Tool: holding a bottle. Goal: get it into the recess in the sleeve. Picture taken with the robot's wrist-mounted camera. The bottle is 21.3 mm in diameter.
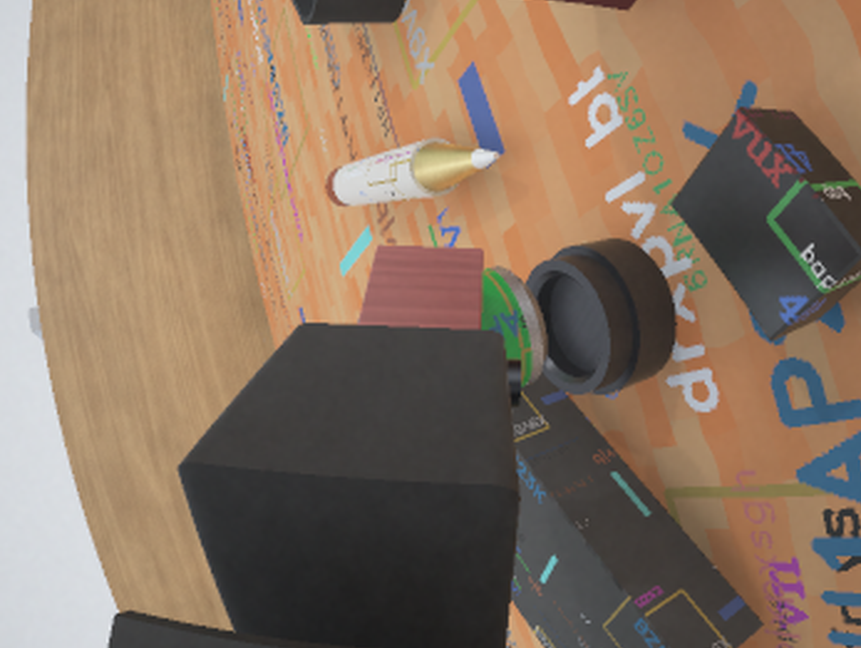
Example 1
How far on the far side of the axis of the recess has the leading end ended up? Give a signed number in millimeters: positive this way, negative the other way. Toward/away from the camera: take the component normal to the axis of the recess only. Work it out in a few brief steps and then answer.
Leading end at (521, 321), recess at (562, 328)
Gap along the axis ≈ 20.6 mm
Pushed straight in, it lands at (607, 298)
Its miss has a component of 51.1 px closer to the camera
Scale that way ≈ 2.98 px/mm
Offset = 51.1 / 2.98 = 17.1 mm
Answer: -17.1

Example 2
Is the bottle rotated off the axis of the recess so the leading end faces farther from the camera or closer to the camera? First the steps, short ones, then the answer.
Leading end at (521, 321)
10 mm back along its center line: (470, 338)
If it were straight, that would be at (473, 335)
The difference has a component of 4.0 px farther from the camera
At about 2.72 px/mm, that's 4.0 / 2.72 = 1.5 mm
Its back end leans asin(1.5 / 10) = 9° that way, so its leading end points closer to the camera
Answer: closer

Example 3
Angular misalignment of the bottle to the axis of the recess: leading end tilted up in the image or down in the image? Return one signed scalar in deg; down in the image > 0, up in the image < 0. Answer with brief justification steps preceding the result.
Leading end at (521, 321)
10 mm back along its center line: (470, 338)
If it were straight, that would be at (473, 335)
The difference has a component of 2.4 px down in the image
At about 5.92 px/mm, that's 2.4 / 5.92 = 0.4 mm
Its back end leans asin(0.4 / 10) = 2° that way, so its leading end points up in the image
Answer: -2
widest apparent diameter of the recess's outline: 105 px
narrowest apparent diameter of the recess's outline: 62 px
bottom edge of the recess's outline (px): (576, 378)
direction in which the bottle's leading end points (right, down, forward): [0.88, -0.28, 0.39]
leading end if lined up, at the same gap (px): (482, 351)
